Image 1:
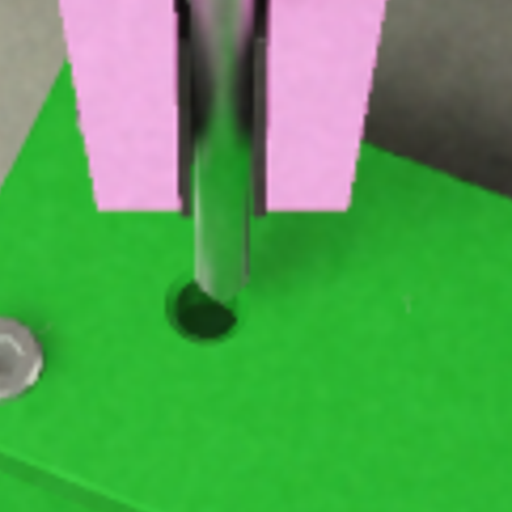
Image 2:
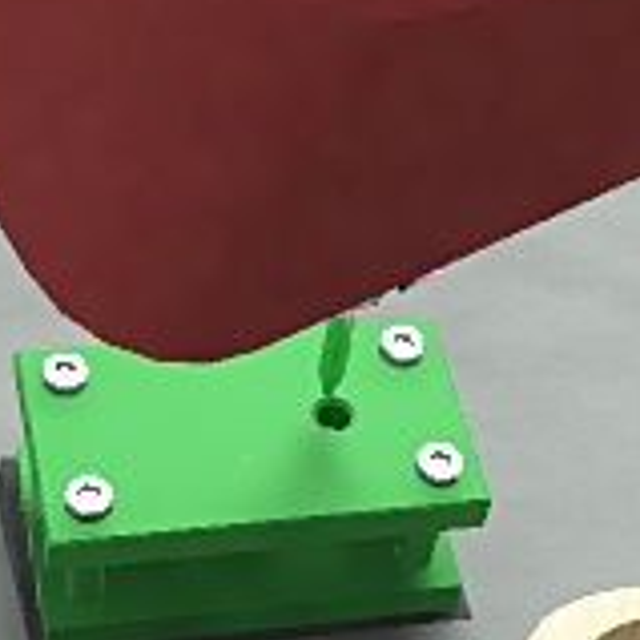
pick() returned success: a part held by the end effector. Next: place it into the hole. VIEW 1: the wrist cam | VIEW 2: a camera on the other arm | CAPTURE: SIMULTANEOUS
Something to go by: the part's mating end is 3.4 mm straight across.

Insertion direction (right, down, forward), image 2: [-0.11, 0.55, 0.83]
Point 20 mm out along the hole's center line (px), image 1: (205, 188)
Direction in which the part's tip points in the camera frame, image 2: [-0.11, 0.55, 0.83]
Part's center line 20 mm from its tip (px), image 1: (222, 183)
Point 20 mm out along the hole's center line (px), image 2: (356, 303)
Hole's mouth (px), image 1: (207, 304)
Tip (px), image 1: (222, 301)
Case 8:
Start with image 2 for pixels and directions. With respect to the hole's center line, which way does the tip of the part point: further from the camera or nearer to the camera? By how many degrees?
0°
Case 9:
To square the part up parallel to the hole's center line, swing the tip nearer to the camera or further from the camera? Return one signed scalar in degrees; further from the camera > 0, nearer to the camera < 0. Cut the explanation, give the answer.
0
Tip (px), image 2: (326, 399)
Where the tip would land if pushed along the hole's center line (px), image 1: (222, 315)
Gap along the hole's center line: 3 mm
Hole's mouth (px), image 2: (333, 414)
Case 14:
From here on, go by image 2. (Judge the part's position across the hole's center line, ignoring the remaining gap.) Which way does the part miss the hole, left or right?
left
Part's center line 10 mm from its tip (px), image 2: (337, 344)
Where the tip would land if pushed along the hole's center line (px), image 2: (323, 413)
